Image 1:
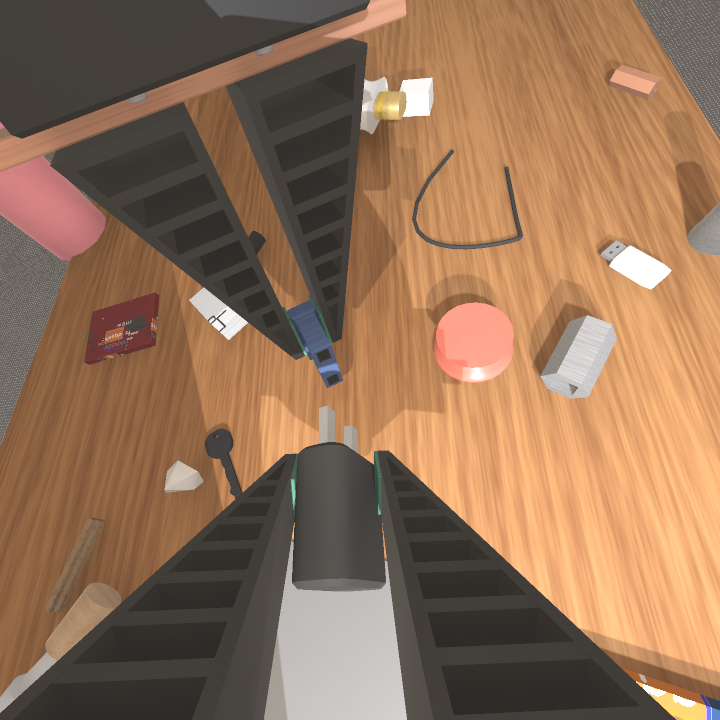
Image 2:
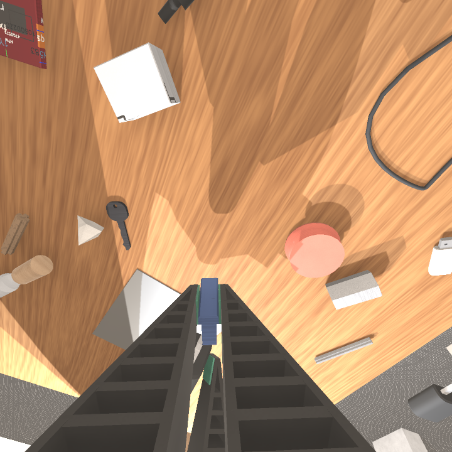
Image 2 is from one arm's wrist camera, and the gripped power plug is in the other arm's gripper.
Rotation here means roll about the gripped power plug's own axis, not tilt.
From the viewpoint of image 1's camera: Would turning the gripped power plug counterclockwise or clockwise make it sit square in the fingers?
clockwise
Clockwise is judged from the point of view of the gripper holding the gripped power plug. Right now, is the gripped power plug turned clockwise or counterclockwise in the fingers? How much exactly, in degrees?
counterclockwise, 26 degrees
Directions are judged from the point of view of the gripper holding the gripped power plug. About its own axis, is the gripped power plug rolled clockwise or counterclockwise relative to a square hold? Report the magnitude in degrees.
counterclockwise, 26 degrees
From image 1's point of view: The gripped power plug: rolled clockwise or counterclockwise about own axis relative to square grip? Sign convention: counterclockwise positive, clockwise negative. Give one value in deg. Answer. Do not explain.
26
